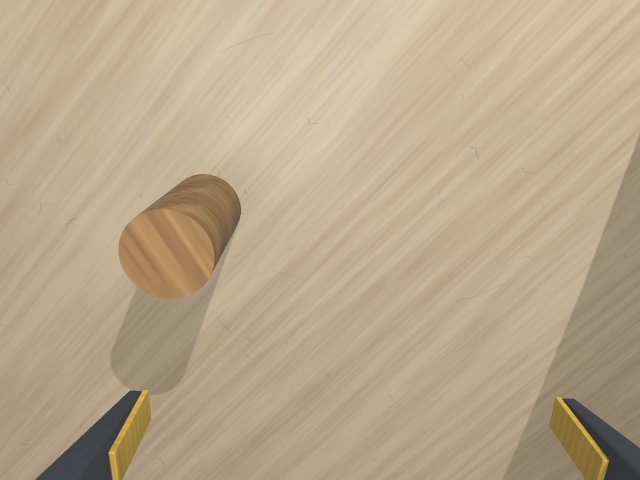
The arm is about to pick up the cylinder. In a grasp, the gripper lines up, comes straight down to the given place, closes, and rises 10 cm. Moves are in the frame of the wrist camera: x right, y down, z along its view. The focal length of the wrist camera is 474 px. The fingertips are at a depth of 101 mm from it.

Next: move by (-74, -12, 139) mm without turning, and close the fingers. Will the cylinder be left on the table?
Yes

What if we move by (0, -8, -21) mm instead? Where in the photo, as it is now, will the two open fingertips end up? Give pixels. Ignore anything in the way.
(105, 400) and (611, 408)

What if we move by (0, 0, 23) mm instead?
(181, 373) and (509, 379)
